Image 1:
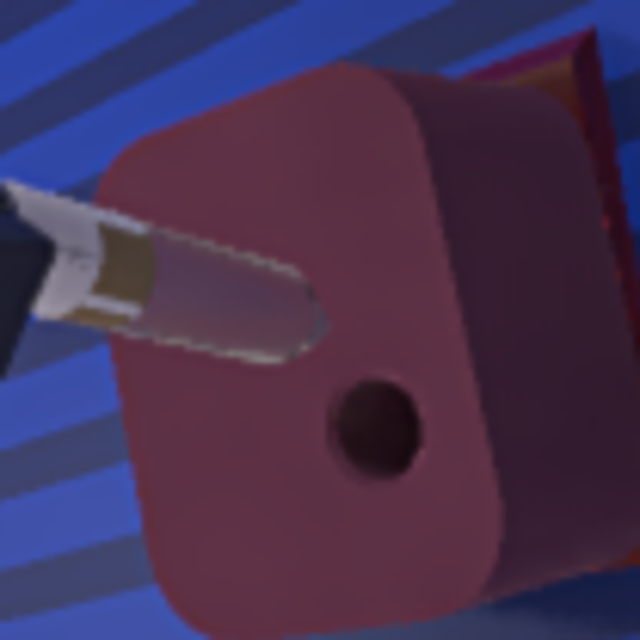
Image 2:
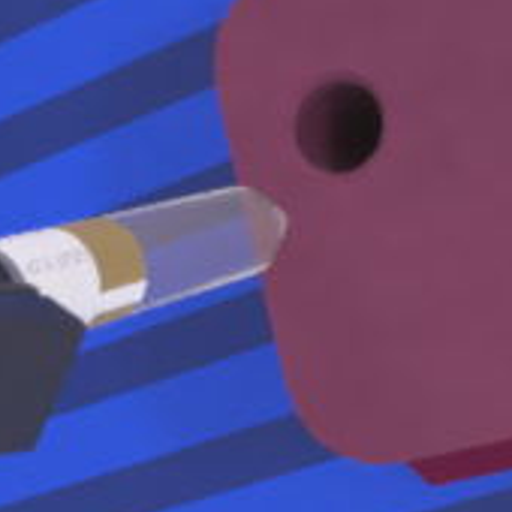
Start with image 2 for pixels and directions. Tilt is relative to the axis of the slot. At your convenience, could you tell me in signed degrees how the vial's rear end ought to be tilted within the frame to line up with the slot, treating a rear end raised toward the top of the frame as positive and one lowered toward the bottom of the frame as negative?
+11°

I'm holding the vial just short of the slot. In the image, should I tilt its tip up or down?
Down

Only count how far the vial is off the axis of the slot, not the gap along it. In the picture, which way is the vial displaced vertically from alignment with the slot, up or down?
Down

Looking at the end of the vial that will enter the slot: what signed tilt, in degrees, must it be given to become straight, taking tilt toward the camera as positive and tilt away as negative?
-3°

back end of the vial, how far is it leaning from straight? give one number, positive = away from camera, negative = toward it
+3°

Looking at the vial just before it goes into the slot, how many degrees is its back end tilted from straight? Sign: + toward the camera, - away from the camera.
-3°
